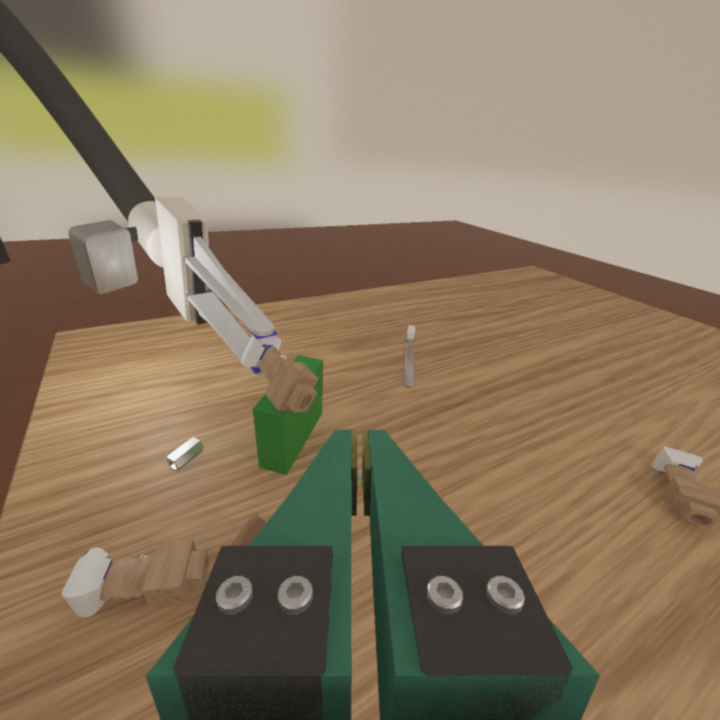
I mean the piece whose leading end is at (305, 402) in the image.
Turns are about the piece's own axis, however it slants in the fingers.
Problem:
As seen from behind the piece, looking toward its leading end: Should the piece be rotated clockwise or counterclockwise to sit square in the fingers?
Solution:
clockwise
